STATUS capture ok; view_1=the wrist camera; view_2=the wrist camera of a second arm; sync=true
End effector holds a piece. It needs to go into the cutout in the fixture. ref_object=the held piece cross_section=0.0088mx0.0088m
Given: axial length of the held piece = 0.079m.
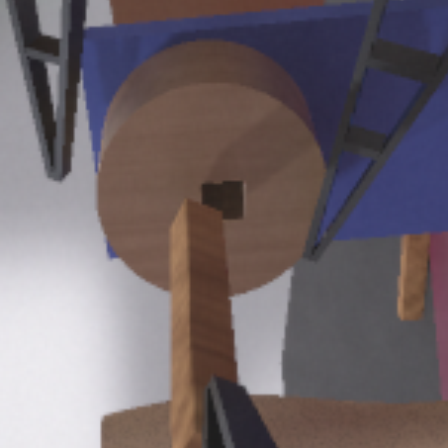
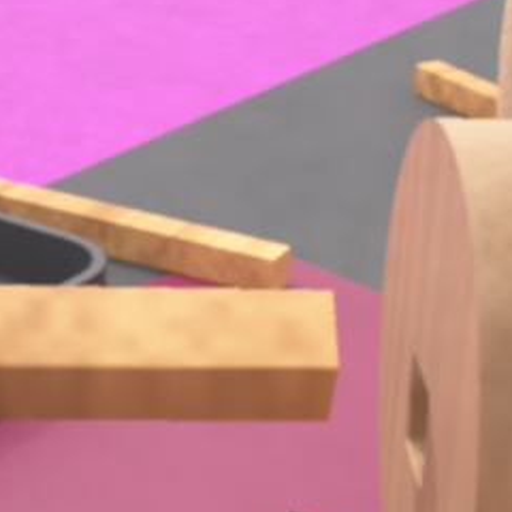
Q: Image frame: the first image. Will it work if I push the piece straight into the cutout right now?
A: Not yet. Turn the piece 29 degrees anticlockwise, as seen from its back end. Move the piece 6.5 mm to the right. Then slide it straight in.
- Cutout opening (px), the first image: (224, 201)
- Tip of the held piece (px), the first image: (195, 222)
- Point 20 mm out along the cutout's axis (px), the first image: (228, 245)
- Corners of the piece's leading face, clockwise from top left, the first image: (185, 197), (223, 212), (205, 246), (169, 231)
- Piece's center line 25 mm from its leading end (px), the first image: (198, 281)
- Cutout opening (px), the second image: (416, 419)
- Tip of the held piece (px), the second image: (330, 356)
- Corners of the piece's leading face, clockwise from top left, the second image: (332, 288), (338, 369), (327, 423), (322, 345)
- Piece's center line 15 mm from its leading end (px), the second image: (164, 355)
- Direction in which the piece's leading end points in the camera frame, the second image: [0.99, 0.01, 0.15]
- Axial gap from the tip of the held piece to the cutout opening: 8.6 mm
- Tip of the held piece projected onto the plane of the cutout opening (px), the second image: (422, 357)
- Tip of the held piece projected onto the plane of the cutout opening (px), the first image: (195, 204)
